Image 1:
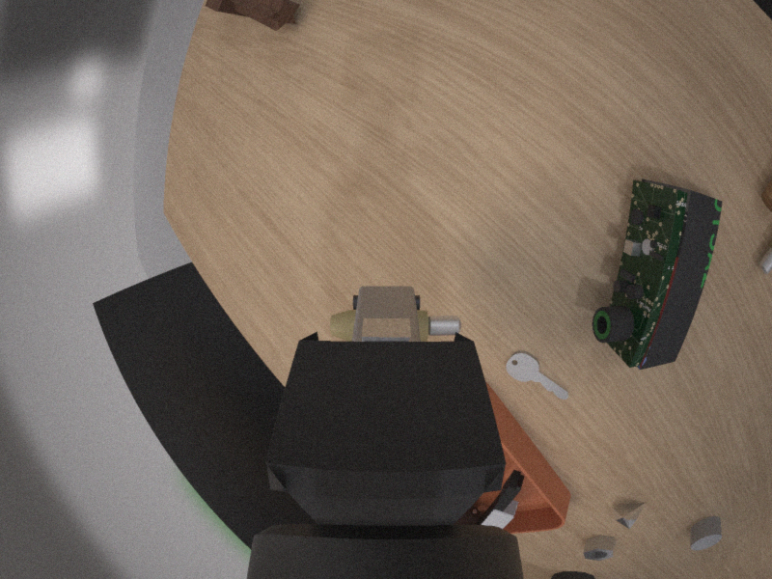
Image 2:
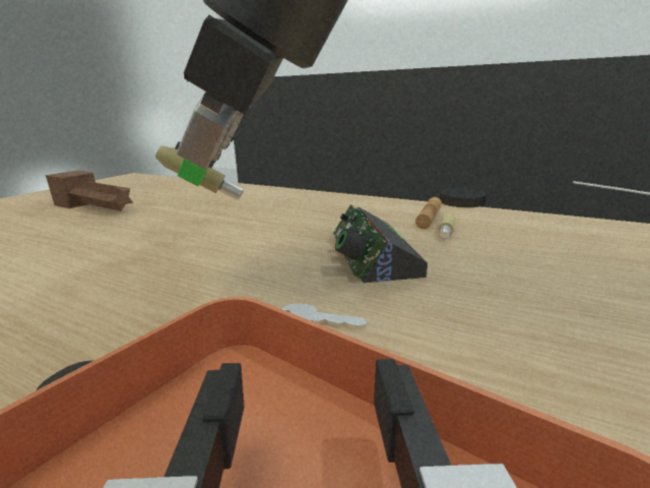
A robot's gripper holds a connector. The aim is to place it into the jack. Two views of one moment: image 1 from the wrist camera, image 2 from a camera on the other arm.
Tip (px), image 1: (459,325)
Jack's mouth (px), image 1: (601,325)
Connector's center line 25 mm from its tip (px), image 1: (399,325)
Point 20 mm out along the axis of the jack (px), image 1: (569,327)
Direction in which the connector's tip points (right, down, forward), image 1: [1.00, 0.00, 0.00]
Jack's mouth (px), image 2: (341,239)
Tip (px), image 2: (241,195)
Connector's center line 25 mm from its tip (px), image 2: (203,175)
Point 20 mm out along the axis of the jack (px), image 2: (316,226)
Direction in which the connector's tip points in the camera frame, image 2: [0.85, 0.45, 0.28]
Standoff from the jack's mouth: 71.8 mm
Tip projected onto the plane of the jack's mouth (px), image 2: (337,244)
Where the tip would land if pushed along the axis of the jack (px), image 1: (597,318)
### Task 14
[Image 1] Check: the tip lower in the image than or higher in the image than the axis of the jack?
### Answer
Higher
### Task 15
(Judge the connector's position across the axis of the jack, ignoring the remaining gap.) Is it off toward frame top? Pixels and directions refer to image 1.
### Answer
Yes
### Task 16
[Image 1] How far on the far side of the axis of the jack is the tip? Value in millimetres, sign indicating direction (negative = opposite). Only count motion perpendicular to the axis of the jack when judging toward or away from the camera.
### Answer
+3.3
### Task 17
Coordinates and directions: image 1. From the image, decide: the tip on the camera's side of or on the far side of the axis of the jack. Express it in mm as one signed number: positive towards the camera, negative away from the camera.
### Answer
-3.3
